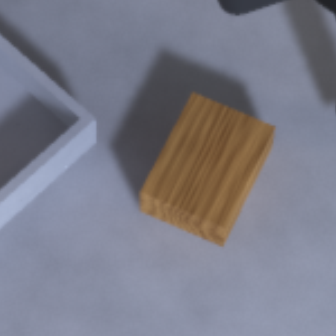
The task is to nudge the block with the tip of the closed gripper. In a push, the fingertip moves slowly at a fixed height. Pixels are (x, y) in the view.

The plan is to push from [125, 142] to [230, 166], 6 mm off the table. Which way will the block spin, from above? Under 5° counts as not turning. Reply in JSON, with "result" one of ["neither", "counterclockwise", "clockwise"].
{"result": "clockwise"}
